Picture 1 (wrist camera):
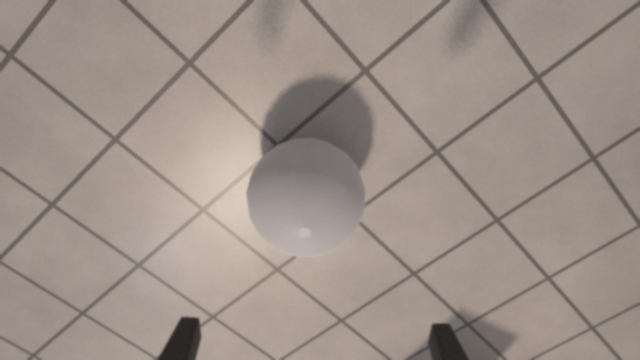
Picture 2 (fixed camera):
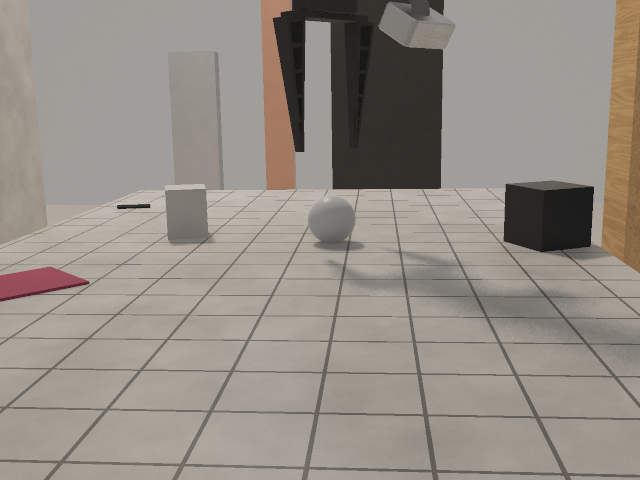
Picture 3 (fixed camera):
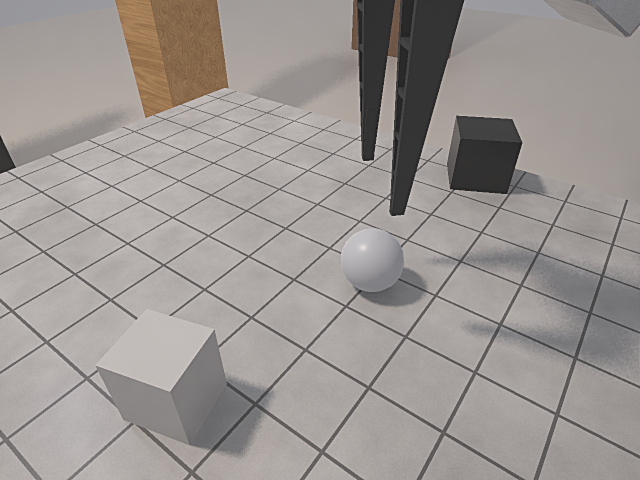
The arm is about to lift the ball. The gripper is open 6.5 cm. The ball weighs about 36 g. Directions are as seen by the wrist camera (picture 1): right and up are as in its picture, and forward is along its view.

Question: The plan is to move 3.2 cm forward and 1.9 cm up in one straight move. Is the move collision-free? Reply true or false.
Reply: true
